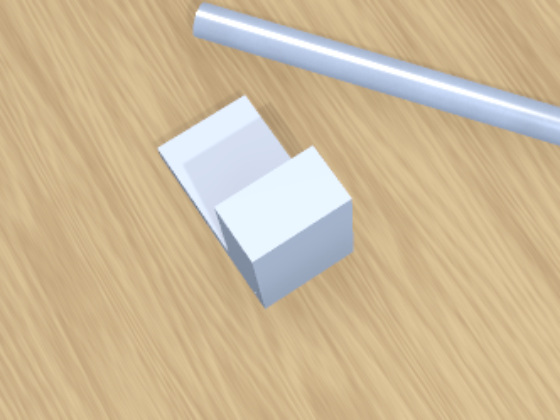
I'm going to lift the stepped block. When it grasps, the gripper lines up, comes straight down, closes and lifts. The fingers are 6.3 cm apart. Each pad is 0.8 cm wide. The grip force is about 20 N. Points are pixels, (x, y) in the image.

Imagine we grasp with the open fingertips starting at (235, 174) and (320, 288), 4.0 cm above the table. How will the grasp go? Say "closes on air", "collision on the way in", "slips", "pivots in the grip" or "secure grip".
secure grip
